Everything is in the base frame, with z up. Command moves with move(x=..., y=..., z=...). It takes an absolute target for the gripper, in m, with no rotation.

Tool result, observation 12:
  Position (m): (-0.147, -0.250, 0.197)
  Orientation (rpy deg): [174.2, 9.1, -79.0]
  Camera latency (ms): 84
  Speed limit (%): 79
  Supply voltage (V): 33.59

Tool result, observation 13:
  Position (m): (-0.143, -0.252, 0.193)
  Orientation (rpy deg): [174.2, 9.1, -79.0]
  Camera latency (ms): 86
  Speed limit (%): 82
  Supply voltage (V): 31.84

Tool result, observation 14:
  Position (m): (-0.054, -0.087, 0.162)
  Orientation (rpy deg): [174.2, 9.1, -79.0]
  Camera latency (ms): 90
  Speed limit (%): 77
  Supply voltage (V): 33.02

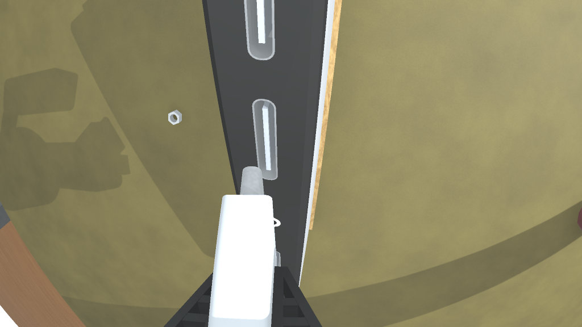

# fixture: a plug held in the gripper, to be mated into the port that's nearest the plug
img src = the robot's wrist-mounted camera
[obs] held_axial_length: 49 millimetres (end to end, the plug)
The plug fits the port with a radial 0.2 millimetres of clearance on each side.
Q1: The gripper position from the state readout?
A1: (-0.054, -0.087, 0.162)
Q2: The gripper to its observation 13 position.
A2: move(x=-0.143, y=-0.252, z=0.193)
